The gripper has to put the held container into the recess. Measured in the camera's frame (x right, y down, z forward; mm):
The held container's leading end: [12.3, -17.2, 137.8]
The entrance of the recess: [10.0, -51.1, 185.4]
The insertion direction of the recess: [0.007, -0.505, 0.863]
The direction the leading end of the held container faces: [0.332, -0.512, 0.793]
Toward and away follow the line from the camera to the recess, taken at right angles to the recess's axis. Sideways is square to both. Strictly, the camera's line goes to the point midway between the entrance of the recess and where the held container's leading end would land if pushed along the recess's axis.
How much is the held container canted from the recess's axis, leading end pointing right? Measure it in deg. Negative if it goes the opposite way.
19
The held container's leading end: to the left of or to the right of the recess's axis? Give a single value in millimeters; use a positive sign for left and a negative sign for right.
-2
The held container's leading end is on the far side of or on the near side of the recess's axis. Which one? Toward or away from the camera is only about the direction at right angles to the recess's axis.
Far side
